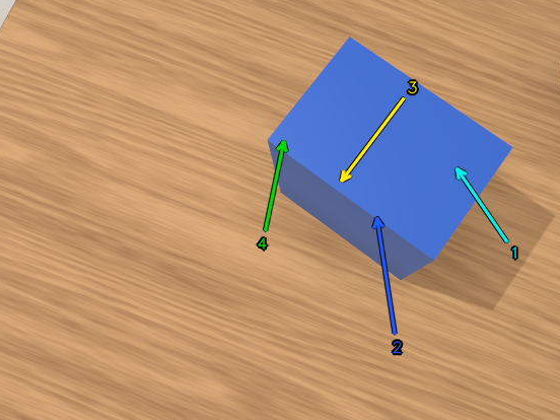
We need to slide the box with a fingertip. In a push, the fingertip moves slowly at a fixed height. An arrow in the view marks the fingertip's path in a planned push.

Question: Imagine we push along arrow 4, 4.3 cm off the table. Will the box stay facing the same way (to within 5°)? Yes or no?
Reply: No
